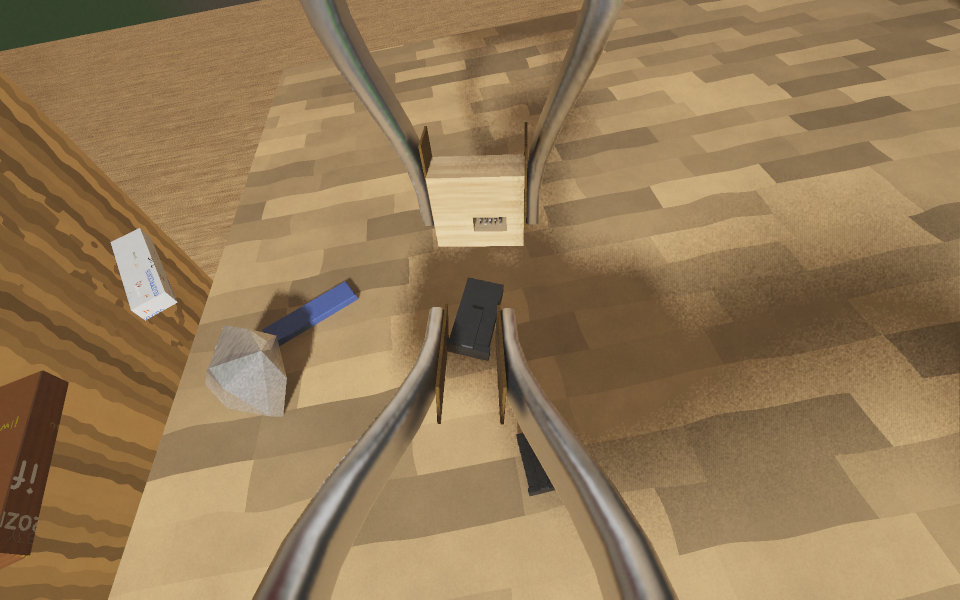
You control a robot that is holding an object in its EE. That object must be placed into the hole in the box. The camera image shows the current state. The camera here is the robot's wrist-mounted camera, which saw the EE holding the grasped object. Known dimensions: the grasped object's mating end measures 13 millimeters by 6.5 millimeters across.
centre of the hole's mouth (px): (489, 224)
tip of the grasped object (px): (485, 285)
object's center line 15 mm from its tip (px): (475, 321)
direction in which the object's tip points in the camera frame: [0.24, -0.85, 0.47]
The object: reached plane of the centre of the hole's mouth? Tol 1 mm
no
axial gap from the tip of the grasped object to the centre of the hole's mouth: 31.1 mm
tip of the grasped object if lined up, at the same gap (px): (485, 278)
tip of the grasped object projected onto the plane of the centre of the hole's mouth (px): (490, 230)
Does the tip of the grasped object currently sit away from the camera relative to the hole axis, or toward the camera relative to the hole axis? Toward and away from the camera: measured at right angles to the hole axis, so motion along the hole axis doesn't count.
away
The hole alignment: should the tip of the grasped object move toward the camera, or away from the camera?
toward
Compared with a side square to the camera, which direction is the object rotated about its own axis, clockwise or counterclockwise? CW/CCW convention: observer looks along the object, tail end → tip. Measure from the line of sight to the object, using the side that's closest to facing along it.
counterclockwise
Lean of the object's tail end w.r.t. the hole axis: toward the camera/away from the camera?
away
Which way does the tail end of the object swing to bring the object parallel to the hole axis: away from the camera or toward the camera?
toward
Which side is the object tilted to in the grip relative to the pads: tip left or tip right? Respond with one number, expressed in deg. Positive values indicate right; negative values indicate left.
14
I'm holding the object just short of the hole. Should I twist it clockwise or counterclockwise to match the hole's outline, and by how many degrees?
Counterclockwise, 6 degrees.
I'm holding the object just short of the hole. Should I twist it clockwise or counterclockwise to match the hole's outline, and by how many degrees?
Counterclockwise, 6 degrees.
